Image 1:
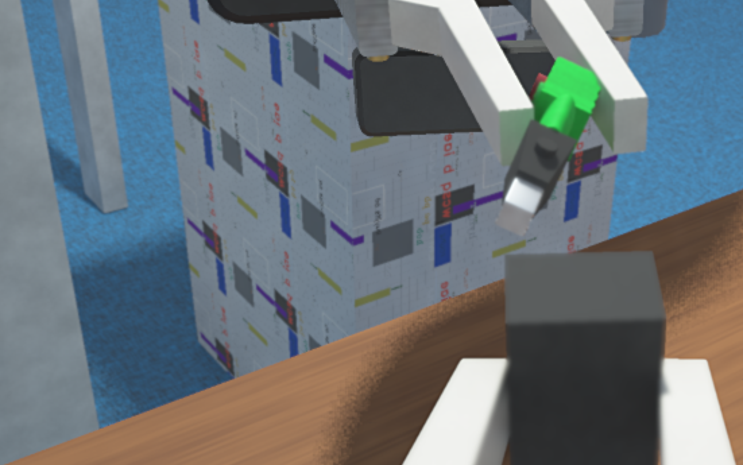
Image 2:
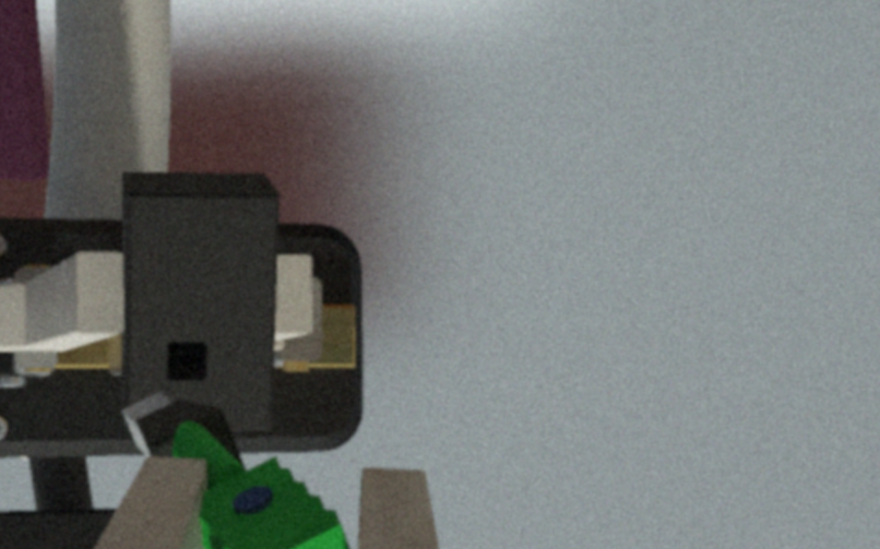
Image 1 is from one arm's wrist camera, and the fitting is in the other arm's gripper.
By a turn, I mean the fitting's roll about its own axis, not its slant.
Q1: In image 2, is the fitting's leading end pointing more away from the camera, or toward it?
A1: Away

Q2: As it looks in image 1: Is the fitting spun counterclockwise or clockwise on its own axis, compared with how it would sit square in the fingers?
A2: Clockwise
